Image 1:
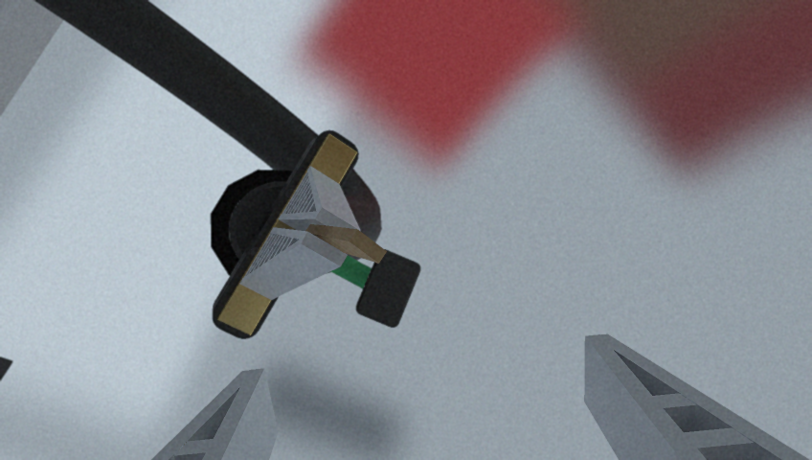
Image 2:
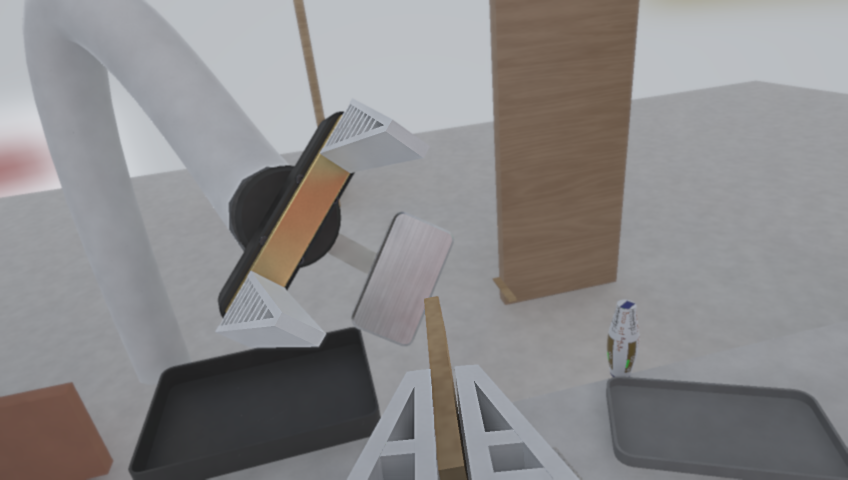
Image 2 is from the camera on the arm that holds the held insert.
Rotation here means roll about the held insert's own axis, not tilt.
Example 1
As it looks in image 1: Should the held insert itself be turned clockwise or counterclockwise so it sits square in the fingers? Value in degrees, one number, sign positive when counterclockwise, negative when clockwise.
5
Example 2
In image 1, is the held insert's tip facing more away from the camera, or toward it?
toward
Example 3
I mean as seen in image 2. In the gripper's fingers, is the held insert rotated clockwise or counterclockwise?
counterclockwise
